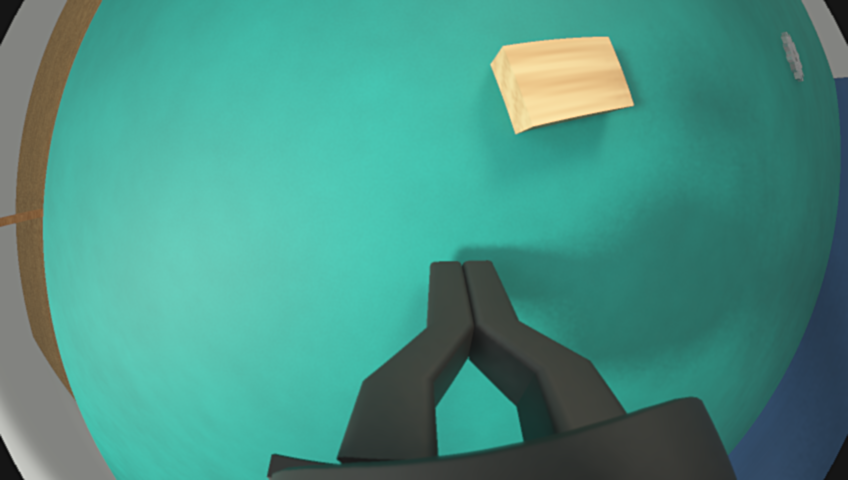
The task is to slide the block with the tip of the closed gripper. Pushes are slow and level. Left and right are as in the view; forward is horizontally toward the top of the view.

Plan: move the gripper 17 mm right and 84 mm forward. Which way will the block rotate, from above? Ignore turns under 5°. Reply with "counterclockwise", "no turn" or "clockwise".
clockwise

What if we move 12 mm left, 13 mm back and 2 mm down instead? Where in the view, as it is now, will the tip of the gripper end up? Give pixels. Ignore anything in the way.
(423, 315)
